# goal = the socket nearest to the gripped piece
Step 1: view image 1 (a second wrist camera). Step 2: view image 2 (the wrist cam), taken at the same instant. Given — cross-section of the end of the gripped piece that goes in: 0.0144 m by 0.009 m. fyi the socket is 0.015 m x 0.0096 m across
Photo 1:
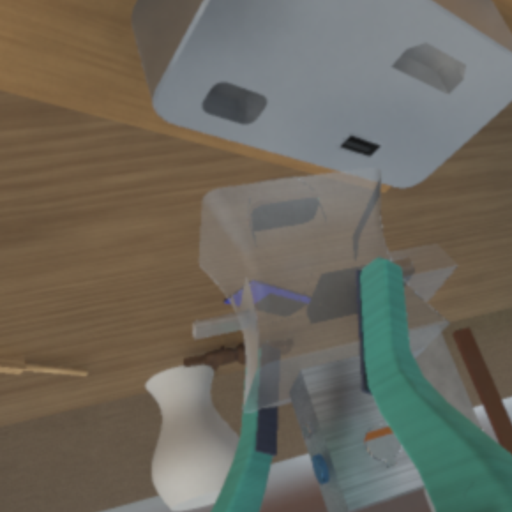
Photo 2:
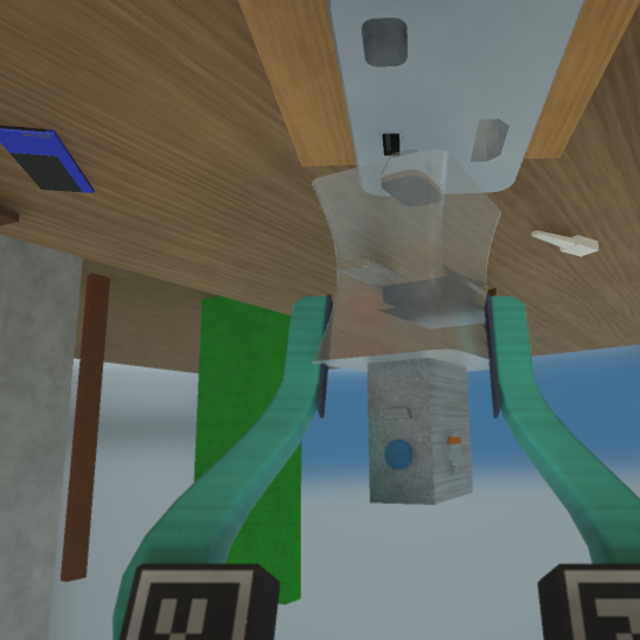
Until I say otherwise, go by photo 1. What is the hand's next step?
Twist the gripped piece 26 deg clockwise, as seen from its back end. Move the gripped piece 2.4 mm left and 4.4 mm farther from the camera. Then guide it straight in.
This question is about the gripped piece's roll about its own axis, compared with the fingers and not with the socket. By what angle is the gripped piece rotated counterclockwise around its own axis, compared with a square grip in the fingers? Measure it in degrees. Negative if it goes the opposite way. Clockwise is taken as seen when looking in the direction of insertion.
+26
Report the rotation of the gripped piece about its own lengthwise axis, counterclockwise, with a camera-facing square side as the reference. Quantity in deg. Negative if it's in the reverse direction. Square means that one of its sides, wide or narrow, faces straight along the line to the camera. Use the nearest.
-21
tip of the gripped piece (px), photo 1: x=274, y=188
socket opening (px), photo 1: x=235, y=104
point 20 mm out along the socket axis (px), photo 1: x=257, y=172
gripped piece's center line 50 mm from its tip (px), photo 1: x=358, y=414
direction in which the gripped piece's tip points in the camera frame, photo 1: [-0.32, -0.89, 0.33]
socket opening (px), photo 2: x=385, y=43
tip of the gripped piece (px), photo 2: x=412, y=161
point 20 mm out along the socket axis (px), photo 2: x=387, y=127
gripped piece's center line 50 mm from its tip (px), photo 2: x=421, y=412
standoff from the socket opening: 28.7 mm
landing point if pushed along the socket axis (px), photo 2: x=407, y=38
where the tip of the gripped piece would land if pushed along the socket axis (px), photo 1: x=240, y=87
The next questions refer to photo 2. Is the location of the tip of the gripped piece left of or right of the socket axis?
right
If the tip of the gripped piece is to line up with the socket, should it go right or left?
left
